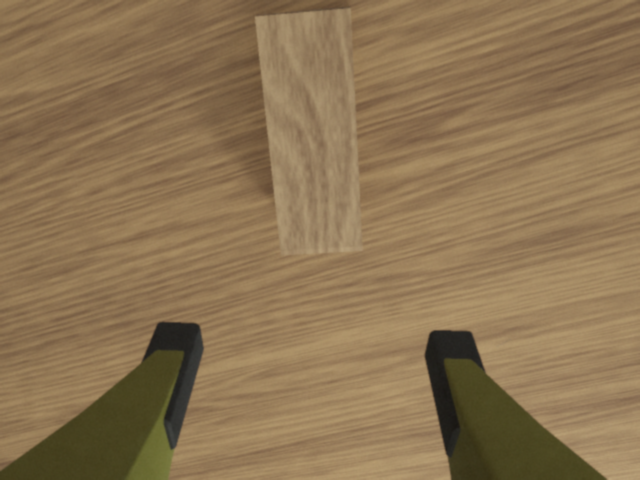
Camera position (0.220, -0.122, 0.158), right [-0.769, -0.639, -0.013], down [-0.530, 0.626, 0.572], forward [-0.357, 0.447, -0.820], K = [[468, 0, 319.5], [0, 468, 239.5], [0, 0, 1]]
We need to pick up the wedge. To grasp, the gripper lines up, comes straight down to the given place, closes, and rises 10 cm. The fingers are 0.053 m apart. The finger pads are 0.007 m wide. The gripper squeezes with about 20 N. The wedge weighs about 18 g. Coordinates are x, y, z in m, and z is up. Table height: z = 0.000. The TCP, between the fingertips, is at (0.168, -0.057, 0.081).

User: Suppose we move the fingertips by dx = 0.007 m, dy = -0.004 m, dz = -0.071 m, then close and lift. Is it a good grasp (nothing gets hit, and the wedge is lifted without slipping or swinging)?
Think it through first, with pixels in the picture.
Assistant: Open fingertips: (235, 171) and (386, 176)
Their height above the table: 0.010 m
Way in: clear.
The fingers overlap it by 0.009 m from their tips.
Width at the pads: 0.029 m
Once gripped, the pads press on it about 5° from head-on.
Weight: about 18 g
Center of mass: (315, 162), 0.004 m horizontally from the middle of where it's gripped
The pads can hold that.
Answer: Yes
